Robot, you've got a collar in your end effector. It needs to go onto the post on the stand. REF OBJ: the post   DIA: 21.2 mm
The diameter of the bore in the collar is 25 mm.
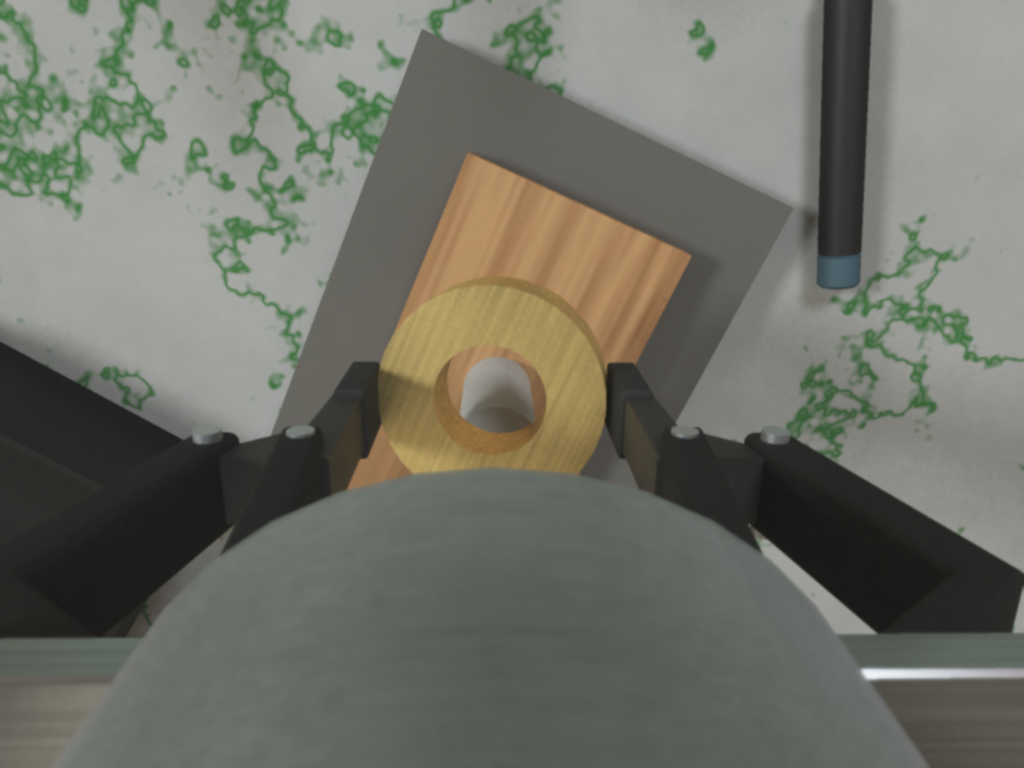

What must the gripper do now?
Swing the collar's back end 9 deg right and 3 deg away from the camera, pivoting on its leading end. Move the collar 21.2 mm away from the camera. Then push it straight on.
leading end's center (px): (499, 383)
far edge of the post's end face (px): (497, 481)
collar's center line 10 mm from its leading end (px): (492, 395)
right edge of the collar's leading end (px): (606, 385)
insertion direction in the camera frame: [-0.02, -0.32, 0.95]
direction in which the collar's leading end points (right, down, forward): [0.13, -0.27, 0.95]
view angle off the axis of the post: 23 deg
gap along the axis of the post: 12.4 mm
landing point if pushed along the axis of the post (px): (498, 367)
